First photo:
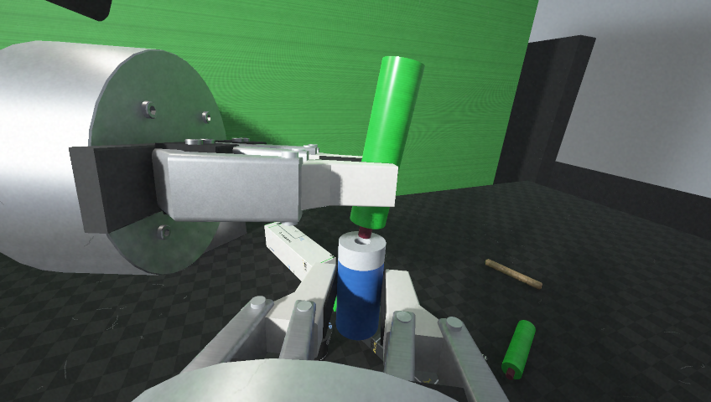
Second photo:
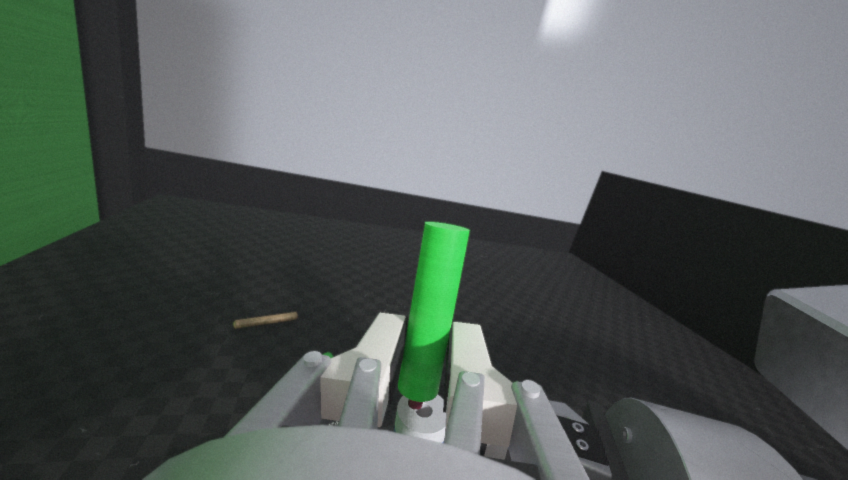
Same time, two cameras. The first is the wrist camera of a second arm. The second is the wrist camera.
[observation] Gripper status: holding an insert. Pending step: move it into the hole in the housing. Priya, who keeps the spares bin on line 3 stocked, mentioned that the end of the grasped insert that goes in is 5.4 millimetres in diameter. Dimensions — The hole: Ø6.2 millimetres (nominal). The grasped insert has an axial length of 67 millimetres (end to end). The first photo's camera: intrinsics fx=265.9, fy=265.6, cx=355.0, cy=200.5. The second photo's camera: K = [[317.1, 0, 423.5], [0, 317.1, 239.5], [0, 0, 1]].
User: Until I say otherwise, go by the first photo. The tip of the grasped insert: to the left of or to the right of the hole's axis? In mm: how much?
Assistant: Right, 0.7 mm
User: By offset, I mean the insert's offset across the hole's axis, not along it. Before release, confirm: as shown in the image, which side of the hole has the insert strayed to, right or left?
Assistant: Right
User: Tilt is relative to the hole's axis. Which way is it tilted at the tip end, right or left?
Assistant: left
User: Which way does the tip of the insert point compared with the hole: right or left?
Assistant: Left
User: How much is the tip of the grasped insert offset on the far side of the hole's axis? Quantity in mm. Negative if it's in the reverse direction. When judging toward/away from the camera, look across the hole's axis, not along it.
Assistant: +3.5
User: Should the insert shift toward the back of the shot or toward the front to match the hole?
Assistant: Toward the front
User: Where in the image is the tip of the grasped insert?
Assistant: (364, 236)
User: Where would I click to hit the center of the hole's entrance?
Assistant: (362, 240)
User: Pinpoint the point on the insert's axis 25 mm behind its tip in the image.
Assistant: (377, 178)
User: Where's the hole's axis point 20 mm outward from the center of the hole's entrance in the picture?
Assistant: (365, 193)
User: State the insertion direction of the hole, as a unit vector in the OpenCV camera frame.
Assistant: [-0.05, 0.95, 0.31]
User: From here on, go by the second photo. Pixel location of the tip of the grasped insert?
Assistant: (415, 404)
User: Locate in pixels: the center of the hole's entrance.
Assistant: (423, 409)
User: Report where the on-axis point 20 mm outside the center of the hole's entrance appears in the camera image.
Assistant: (432, 364)
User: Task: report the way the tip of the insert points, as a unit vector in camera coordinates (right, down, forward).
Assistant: [-0.16, 0.97, 0.17]
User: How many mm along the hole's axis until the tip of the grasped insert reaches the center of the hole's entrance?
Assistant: 0.5 mm
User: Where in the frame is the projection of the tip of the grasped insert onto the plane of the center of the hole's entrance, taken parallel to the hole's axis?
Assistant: (414, 405)
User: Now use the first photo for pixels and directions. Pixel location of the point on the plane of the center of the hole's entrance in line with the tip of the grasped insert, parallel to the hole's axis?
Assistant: (364, 237)
